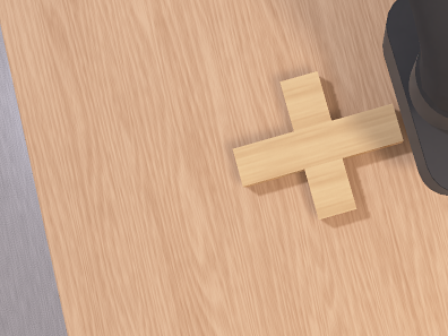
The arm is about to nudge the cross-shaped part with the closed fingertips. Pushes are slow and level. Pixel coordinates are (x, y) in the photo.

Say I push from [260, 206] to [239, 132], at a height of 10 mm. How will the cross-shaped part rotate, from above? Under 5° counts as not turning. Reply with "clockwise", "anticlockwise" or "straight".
clockwise
